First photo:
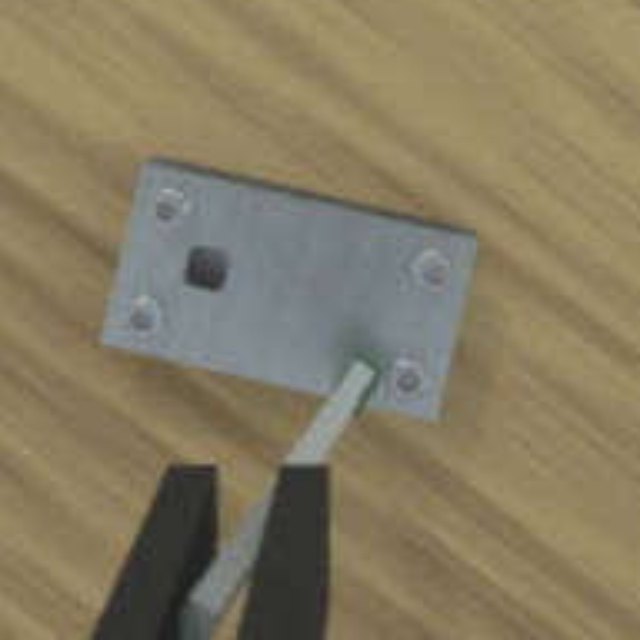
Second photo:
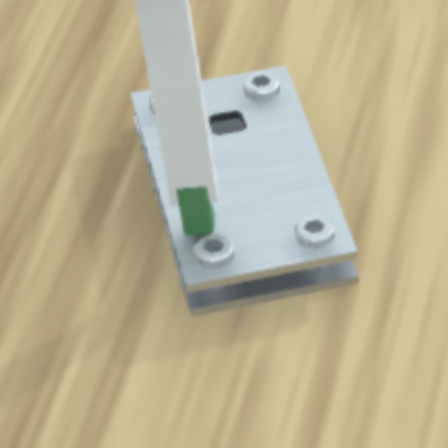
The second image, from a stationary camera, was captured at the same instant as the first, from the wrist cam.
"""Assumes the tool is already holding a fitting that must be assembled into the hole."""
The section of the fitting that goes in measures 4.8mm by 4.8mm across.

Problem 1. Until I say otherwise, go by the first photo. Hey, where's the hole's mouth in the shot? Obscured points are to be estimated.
[206, 268]

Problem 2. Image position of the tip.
[362, 375]

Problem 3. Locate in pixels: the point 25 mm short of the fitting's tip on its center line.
[317, 442]

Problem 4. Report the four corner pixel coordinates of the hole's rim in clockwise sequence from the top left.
[192, 246], [229, 254], [220, 291], [183, 282]

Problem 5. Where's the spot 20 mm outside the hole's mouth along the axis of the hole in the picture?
[180, 312]

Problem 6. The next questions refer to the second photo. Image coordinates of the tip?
[199, 227]

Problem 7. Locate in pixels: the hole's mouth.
[227, 122]

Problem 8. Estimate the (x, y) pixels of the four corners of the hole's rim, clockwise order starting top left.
[208, 115], [240, 110], [246, 129], [214, 135]

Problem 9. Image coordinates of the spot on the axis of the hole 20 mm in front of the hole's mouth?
[217, 25]

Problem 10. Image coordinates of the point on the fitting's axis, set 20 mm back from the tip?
[181, 116]

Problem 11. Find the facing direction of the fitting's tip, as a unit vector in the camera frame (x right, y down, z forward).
[0.05, 0.84, 0.55]

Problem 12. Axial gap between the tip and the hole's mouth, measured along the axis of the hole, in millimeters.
0.6 mm

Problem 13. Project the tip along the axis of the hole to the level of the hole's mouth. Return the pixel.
[199, 230]

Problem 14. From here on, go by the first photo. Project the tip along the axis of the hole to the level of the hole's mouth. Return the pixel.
[362, 373]

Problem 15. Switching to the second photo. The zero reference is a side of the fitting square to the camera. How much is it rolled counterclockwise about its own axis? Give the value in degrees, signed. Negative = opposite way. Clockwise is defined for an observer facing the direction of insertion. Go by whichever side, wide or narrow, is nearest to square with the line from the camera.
-9

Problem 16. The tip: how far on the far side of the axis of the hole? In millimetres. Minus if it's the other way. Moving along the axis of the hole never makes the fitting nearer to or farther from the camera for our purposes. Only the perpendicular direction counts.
-26.6

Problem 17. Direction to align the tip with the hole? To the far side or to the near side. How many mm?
26.6 mm to the far side

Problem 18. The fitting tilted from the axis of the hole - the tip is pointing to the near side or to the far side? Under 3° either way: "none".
near side

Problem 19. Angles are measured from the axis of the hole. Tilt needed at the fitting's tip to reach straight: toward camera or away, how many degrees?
Away, 10°

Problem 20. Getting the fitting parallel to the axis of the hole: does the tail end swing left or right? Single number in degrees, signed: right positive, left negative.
2

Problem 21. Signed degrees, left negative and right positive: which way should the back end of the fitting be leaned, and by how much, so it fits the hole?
+2°

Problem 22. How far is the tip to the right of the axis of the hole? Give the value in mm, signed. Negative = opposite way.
-6.3

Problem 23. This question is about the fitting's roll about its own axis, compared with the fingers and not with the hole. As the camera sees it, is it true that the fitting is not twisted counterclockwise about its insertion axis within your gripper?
Yes

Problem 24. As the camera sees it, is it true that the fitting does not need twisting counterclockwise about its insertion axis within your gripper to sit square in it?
No

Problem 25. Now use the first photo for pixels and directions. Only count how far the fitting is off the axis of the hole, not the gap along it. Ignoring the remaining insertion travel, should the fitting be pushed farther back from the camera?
No.

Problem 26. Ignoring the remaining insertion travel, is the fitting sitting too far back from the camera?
Yes.
